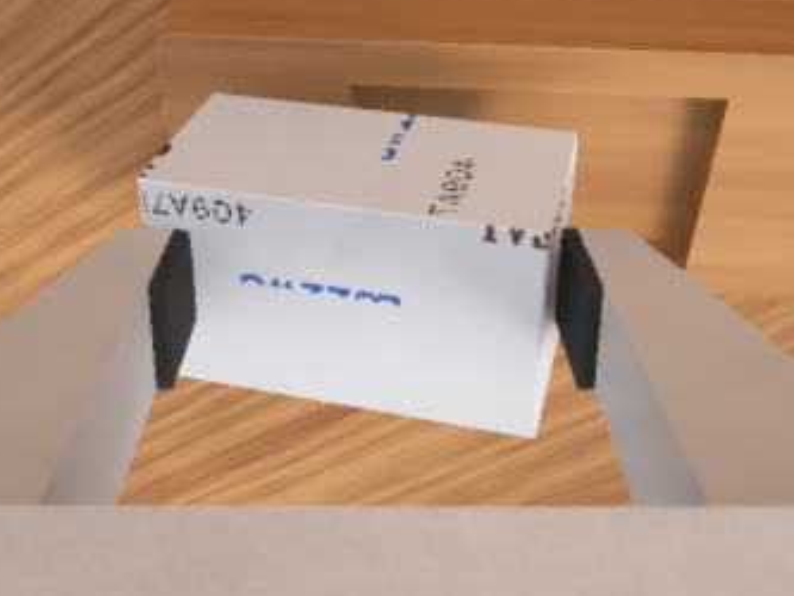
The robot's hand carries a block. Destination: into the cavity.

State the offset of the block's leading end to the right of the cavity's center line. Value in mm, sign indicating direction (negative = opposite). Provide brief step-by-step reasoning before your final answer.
Leading end at (391, 209), cavity at (527, 182)
Gap along the axis ≈ 7.5 mm
Pushed straight in, it lands at (394, 176)
Its miss has a component of 132.8 px left
Scale that way ≈ 6.73 px/mm
Offset = 132.8 / 6.73 = 19.7 mm
Answer: -19.7

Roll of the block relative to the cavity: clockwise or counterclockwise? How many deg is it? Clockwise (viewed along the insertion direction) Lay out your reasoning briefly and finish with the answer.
Across its leading end, its midline runs from (226, 187) to (569, 232)
Matched to the cavity, that would run from (225, 181) to (568, 239)
So it's rolled about 3° counterclockwise
Answer: Counterclockwise, 3°

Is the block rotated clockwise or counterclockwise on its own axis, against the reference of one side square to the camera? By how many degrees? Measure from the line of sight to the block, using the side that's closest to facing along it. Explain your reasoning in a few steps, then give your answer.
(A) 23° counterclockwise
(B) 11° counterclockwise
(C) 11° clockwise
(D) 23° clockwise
Across its leading end, its midline runs from (226, 187) to (569, 232)
Square to the camera, that would run from (232, 129) to (549, 289)
So it's rolled about 23° counterclockwise
Answer: A

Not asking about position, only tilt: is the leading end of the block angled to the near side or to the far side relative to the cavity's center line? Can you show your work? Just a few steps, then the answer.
Leading end at (391, 209)
20 mm back along its center line: (350, 290)
If it were straight, that would be at (381, 310)
The difference has a component of 16.1 px to the near side
At about 5.33 px/mm, that's 16.1 / 5.33 = 3.0 mm
Its tail end leans asin(3.0 / 20) = 9° that way, so its leading end points to the far side
Answer: Far side

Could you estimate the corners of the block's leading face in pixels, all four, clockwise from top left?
(214, 91), (578, 131), (561, 323), (236, 274)

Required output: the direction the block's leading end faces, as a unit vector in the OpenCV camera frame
[0.27, -0.54, 0.80]

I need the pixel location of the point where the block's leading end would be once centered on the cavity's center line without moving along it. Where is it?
(528, 216)

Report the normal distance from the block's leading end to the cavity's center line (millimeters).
19.7 mm
